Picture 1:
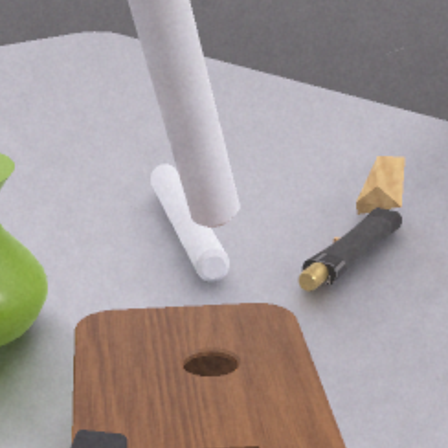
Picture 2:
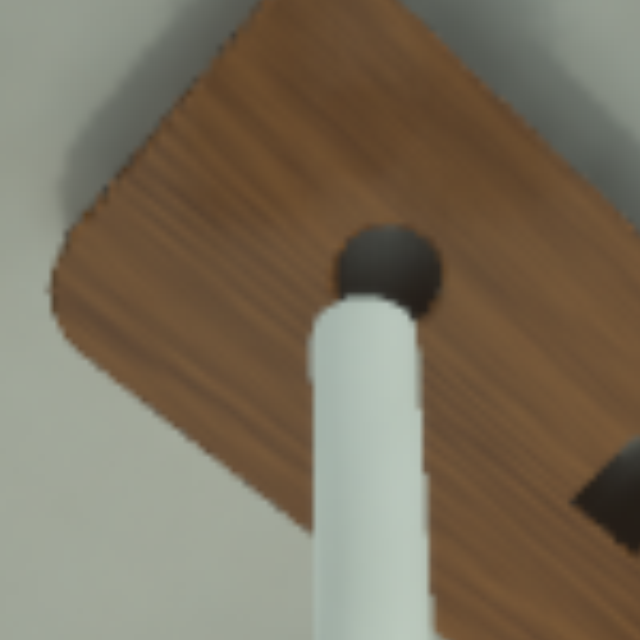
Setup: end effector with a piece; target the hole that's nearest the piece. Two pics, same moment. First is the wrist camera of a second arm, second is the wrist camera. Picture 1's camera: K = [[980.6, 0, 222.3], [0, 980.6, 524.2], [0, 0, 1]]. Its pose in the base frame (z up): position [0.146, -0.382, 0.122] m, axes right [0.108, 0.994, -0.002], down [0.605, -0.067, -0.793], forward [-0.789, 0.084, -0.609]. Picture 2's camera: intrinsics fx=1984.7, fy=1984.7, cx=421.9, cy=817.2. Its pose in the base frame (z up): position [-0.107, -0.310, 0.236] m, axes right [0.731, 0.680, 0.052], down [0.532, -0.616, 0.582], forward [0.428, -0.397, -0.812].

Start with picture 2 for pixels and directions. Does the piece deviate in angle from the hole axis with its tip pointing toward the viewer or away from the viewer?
Toward

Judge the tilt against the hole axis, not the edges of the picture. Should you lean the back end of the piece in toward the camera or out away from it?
toward

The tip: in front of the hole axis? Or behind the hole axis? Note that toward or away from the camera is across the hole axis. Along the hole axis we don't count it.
In front

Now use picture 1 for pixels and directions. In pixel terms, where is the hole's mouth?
(210,361)

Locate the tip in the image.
(217,217)

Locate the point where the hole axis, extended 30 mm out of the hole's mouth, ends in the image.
(209,229)

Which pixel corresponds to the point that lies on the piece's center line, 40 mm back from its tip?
(165,25)

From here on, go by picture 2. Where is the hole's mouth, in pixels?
(388,280)

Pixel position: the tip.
(364,327)

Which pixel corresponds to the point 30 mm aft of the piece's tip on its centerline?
(370,550)

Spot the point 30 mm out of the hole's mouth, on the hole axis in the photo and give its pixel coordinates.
(400,388)

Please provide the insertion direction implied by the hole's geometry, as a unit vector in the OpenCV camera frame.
[-0.05, -0.58, 0.81]

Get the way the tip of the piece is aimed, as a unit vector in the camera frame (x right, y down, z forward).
[-0.04, -0.81, 0.58]

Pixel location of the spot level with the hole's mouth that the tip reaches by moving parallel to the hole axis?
(356,224)

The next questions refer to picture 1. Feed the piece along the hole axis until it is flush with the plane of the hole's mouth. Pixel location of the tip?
(217,346)

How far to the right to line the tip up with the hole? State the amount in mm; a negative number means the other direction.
-1.6
